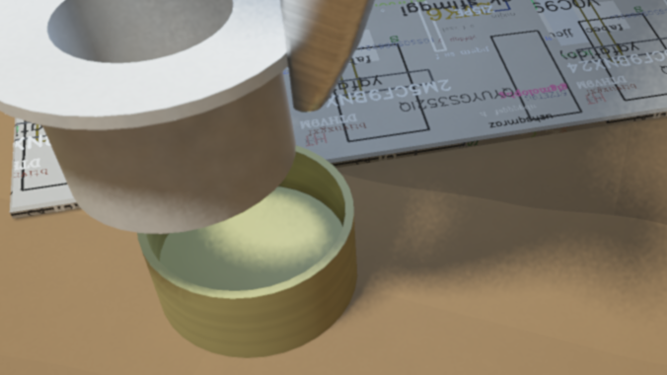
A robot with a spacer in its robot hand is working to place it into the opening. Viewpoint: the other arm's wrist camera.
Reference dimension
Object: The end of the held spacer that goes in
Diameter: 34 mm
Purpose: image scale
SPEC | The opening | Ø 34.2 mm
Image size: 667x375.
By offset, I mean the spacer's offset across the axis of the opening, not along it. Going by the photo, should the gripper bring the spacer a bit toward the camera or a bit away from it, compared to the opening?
A bit away from the camera, 3.0 mm.
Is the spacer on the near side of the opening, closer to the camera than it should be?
Yes
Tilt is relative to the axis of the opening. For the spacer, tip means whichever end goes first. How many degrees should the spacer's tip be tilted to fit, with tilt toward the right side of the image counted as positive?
-1.8°
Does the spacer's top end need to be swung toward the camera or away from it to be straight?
The top end needs to be swung toward the camera.
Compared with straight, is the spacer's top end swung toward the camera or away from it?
The top end is swung away from the camera.
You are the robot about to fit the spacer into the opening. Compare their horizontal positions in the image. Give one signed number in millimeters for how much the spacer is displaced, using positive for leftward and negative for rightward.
+7.6 mm
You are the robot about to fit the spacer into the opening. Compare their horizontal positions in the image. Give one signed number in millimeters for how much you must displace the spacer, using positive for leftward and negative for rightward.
-7.6 mm
